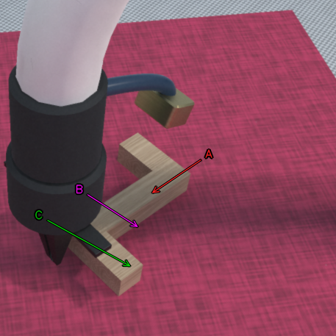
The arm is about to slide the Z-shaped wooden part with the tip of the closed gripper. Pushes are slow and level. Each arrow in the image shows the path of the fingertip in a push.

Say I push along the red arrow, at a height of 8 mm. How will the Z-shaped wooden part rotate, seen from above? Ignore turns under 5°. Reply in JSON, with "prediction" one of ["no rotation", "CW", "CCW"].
{"prediction": "no rotation"}
